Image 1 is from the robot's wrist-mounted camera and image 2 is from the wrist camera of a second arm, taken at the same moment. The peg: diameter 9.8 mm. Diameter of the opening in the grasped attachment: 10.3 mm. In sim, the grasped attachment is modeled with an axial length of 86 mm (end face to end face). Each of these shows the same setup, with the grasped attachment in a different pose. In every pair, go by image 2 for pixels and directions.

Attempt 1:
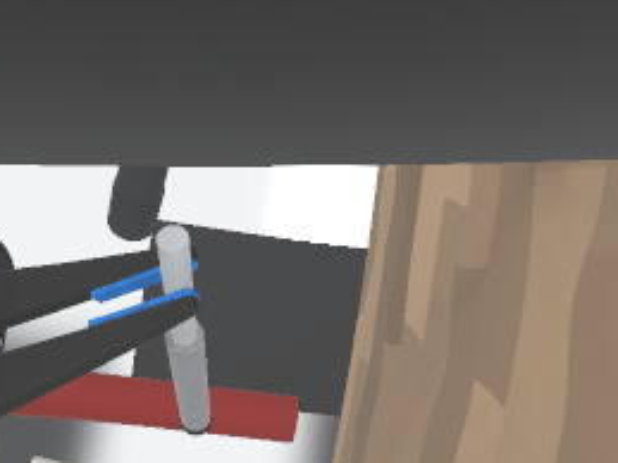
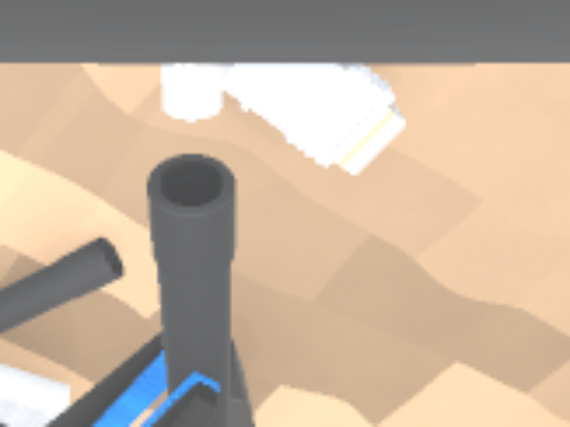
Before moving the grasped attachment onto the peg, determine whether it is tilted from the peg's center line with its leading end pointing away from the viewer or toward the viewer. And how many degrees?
14° toward
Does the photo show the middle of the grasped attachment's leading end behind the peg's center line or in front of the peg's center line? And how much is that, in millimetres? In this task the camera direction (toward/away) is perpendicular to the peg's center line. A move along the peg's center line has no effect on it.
11.4 mm in front
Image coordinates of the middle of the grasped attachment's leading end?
[191, 183]
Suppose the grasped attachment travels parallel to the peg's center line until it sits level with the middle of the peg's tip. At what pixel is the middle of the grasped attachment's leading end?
[190, 139]

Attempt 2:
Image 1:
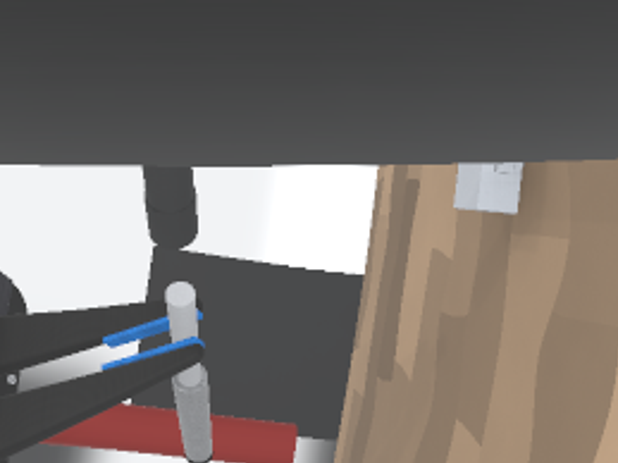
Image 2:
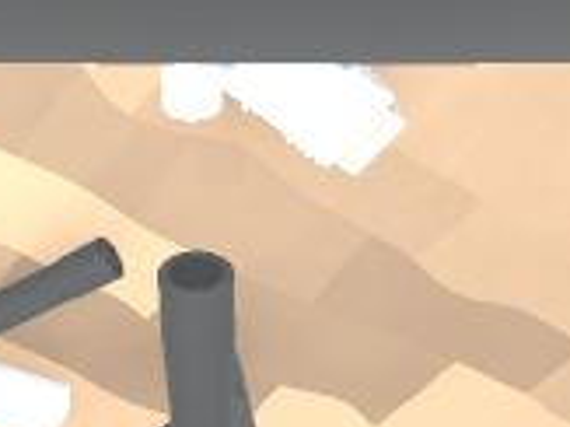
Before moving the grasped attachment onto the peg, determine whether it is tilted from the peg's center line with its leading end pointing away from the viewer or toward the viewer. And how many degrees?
0°
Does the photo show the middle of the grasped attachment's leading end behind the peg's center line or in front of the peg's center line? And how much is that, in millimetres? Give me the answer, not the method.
0.0 mm
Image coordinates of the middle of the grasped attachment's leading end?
[196, 272]
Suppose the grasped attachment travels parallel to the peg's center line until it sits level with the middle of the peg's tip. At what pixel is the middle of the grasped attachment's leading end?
[192, 106]

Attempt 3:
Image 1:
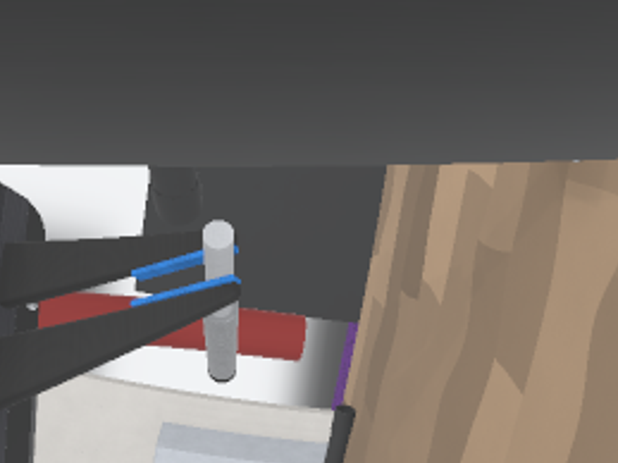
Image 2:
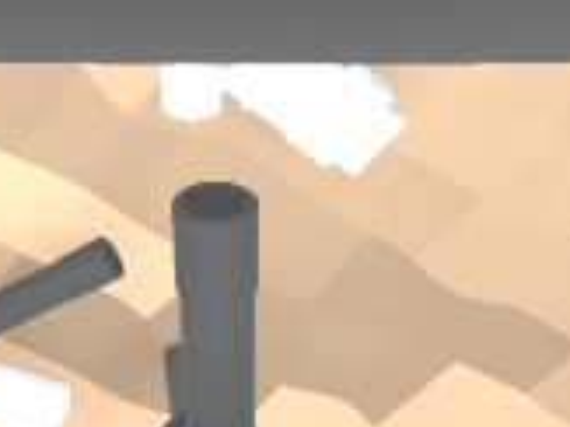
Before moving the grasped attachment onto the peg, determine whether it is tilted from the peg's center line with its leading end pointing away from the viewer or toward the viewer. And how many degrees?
1° away
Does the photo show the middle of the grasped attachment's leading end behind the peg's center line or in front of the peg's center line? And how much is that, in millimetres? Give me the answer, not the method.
11.5 mm in front
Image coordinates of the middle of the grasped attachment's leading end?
[215, 202]
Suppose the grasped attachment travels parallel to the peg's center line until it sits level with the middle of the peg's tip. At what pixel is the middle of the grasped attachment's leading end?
[214, 139]
